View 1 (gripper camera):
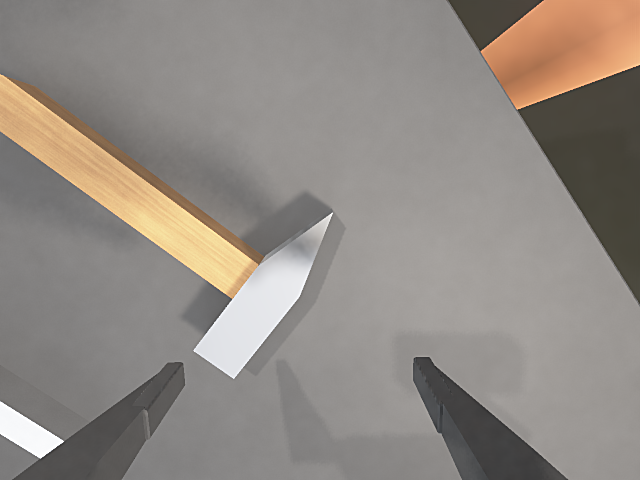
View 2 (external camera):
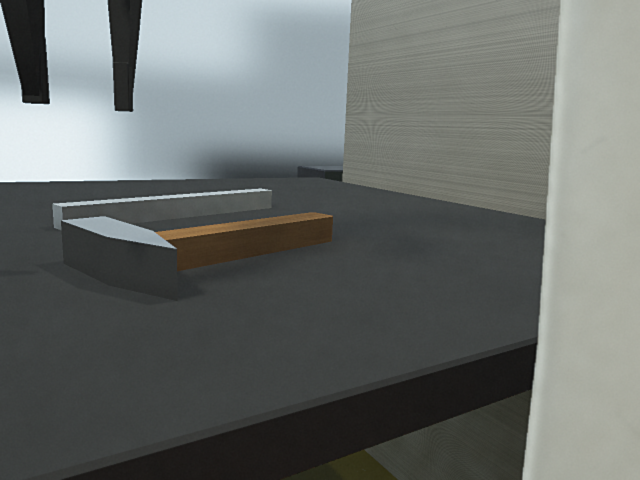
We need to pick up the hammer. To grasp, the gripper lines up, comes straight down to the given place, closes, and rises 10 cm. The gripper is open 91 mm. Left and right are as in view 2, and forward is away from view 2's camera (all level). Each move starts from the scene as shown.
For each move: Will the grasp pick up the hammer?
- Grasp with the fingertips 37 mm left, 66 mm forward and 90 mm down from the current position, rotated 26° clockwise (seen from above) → No
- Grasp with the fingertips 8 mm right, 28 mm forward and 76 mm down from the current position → No
